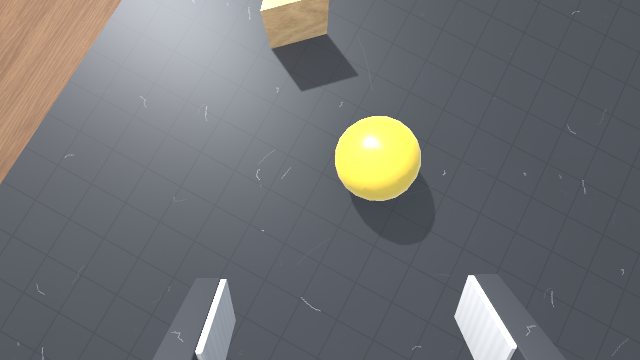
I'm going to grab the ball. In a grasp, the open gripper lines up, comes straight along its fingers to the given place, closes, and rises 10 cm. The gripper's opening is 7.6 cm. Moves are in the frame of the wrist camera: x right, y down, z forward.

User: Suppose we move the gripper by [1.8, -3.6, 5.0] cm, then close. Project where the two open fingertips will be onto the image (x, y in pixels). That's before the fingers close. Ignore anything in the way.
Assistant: [297, 188] and [448, 186]

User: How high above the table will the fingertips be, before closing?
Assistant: 1.8 cm

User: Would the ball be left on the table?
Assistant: No.
